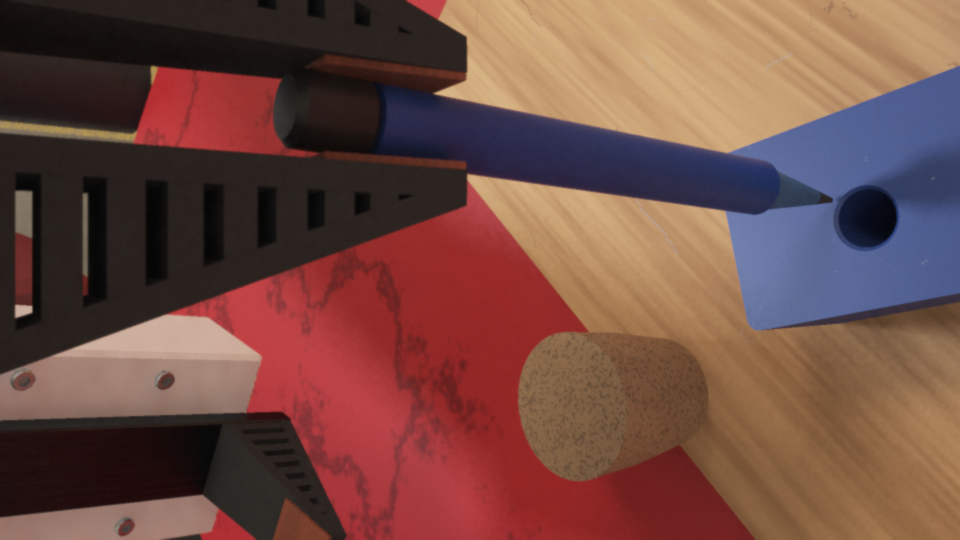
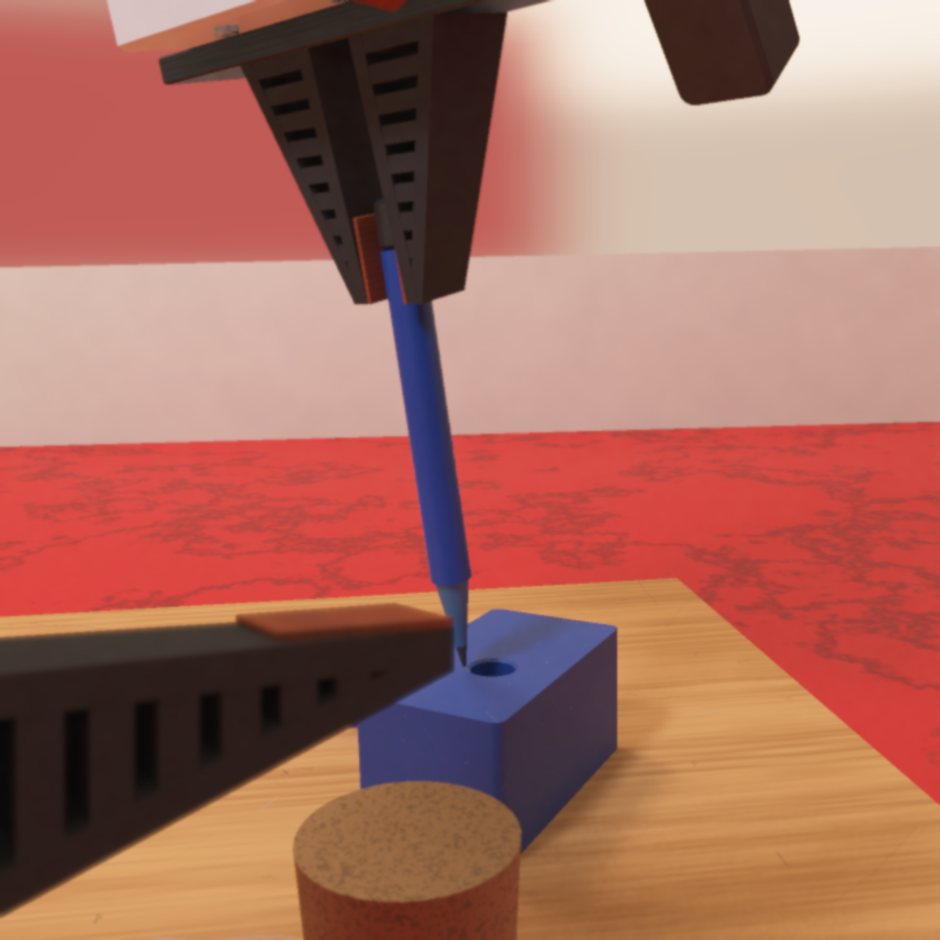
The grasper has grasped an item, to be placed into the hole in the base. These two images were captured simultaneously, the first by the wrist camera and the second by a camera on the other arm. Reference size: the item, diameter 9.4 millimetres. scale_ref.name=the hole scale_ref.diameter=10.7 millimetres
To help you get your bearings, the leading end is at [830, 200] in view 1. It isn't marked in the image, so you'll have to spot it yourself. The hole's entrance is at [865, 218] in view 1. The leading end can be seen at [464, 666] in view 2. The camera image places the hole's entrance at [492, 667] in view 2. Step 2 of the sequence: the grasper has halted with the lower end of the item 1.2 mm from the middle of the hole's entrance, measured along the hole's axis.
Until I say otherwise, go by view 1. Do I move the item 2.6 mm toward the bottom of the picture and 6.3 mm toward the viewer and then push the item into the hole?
Not yet. Tilt the item's back end 2.1 deg toward the bottom of the picture and 6.7 deg toward the viewer, pivoting on its leading end. Then make that move, and push it straight in.

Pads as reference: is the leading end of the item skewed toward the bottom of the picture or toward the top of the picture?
down

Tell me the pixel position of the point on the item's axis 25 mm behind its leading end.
[743, 185]

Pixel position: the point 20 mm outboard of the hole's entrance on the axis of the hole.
[809, 213]

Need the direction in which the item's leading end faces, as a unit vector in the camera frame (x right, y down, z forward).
[0.82, 0.05, 0.57]

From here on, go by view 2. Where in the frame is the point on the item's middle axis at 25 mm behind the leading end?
[449, 564]

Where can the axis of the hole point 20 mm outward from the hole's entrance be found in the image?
[491, 584]

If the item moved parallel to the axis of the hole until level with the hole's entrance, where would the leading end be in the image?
[464, 671]

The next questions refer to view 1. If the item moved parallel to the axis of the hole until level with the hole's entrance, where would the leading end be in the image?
[833, 200]

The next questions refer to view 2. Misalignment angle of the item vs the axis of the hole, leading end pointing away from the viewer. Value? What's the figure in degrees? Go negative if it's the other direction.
+2.6

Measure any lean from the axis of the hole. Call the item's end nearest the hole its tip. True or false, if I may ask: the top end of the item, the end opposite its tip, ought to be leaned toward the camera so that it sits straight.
False

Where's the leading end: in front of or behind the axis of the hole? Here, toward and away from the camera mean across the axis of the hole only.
in front
